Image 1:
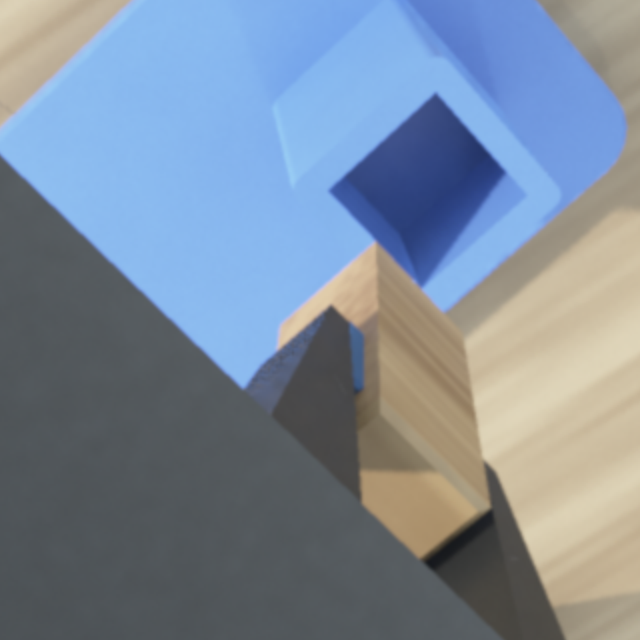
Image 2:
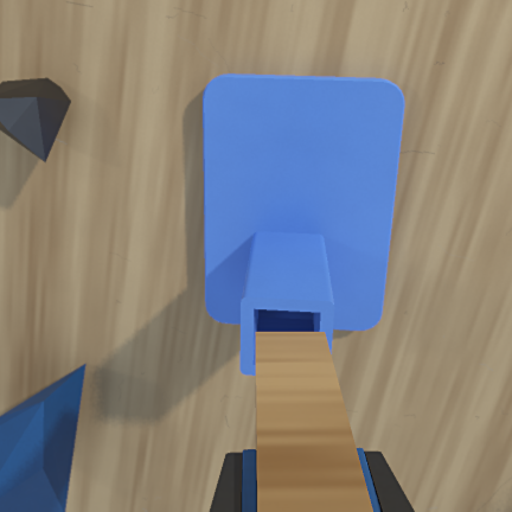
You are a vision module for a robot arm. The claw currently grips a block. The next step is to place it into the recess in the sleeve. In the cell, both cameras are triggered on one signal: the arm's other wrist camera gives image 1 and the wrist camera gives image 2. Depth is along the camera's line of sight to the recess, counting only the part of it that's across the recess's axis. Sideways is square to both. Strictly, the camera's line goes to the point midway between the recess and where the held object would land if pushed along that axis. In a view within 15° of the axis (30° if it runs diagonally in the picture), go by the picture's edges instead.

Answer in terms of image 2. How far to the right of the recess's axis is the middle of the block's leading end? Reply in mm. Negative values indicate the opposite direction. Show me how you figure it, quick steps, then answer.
Leading end at (289, 360), recess at (286, 339)
Gap along the axis ≈ 24.1 mm
Pushed straight in, it lands at (289, 298)
Its miss has a component of 3.0 px to the right
Scale that way ≈ 3.61 px/mm
Offset = 3.0 / 3.61 = 0.8 mm
Final answer: 0.8
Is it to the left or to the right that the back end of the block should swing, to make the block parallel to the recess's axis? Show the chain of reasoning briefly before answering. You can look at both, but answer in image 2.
Leading end at (289, 360)
30 mm back along its center line: (304, 482)
If it were straight, that would be at (288, 493)
The difference has a component of 15.8 px to the right
At about 6.36 px/mm, that's 15.8 / 6.36 = 2.5 mm
Its back end leans asin(2.5 / 30) = 5° that way, so its leading end points to the left
Final answer: Left
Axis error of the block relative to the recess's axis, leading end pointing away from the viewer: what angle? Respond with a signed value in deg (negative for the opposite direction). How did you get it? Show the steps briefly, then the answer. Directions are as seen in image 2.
Leading end at (289, 360)
30 mm back along its center line: (304, 482)
If it were straight, that would be at (288, 493)
The difference has a component of 9.9 px toward the viewer
At about 4.86 px/mm, that's 9.9 / 4.86 = 2.0 mm
Its back end leans asin(2.0 / 30) = 4° that way, so its leading end points away from the viewer
Final answer: 4
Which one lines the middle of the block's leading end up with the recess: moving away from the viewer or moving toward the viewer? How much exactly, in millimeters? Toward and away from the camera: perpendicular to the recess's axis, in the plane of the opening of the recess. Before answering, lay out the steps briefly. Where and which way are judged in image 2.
Image 2: leading end at (289, 360), recess at (286, 339)
Image 1: leading end at (371, 326), recess at (428, 193)
Let g be the gap along the axis, d the offset away from image 2's camera, and s the offset to the right in image 2
s ≈ 0.8 mm
In image 2 it looks 4.3 mm out along the axis: 0.61 g + 0.79 d = 4.3
In image 1 it looks -12.8 mm across the axis (right is positive): 0.95 d - 0.3 s = -12.8
Solving: g = 24.2 mm, d = -13.2 mm
Final answer: 13.2 mm away
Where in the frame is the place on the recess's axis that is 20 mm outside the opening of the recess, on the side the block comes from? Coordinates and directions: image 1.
(453, 243)
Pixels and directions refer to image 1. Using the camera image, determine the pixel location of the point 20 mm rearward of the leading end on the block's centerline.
(372, 393)
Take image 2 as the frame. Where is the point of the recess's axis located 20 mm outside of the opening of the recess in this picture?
(285, 394)
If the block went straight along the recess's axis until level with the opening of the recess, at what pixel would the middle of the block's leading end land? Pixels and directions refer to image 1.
(350, 258)
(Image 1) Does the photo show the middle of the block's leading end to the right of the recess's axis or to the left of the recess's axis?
Left
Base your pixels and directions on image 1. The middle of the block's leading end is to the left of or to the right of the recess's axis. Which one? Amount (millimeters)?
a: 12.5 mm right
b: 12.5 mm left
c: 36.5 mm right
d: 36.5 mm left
b
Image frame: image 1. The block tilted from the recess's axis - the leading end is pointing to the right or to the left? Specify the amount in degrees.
5° right
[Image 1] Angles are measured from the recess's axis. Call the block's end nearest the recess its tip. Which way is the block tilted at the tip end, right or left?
Right
